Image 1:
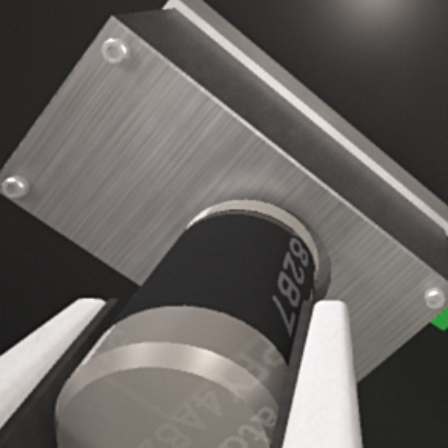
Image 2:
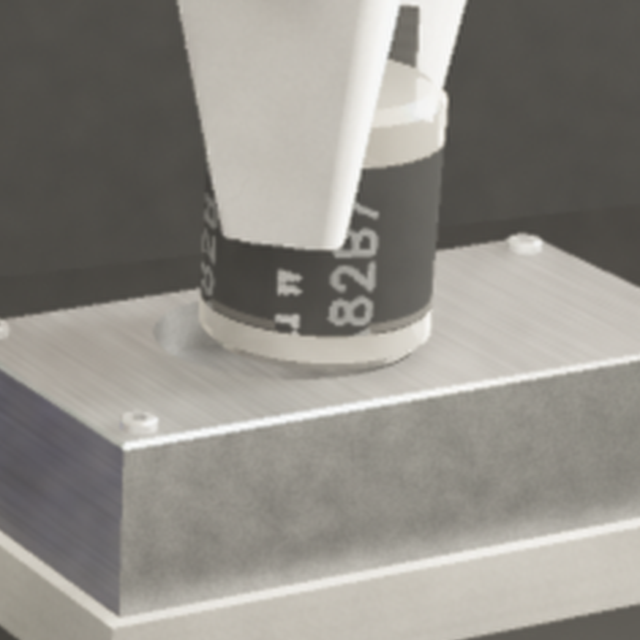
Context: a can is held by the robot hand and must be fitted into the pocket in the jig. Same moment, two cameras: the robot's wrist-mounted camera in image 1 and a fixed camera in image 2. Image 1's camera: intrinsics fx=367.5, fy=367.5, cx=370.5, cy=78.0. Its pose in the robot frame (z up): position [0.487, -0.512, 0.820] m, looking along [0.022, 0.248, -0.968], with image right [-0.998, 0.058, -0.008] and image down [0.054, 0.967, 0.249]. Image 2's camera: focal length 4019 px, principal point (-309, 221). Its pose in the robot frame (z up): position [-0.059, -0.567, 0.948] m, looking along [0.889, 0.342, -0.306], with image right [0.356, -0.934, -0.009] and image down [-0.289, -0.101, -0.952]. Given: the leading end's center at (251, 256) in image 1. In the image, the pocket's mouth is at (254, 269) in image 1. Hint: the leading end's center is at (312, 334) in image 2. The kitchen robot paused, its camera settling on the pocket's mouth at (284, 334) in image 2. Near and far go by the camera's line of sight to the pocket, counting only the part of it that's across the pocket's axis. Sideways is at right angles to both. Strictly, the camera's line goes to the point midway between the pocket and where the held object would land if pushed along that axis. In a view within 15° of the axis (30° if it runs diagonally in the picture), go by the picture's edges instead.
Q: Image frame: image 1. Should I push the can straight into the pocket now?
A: No. Shift the can 2.1 mm to the right and 3.9 mm further from the camera. Then push it straight in.
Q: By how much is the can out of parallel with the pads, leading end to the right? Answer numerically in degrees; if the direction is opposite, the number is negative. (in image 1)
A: -1
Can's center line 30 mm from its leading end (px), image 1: (198, 374)
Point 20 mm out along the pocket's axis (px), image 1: (224, 341)
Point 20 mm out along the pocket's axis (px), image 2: (289, 212)
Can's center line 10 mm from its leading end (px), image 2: (316, 273)
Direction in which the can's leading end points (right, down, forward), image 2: [-0.01, 0.95, 0.33]
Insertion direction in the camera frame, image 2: [0.01, 0.95, 0.31]
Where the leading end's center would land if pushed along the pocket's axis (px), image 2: (312, 337)
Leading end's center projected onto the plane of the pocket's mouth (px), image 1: (252, 255)
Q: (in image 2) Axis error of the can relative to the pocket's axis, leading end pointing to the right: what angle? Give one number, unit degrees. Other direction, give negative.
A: -1
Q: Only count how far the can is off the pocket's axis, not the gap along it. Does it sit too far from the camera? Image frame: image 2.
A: No.
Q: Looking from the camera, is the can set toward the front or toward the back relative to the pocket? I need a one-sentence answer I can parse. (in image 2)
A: It is set toward the front.
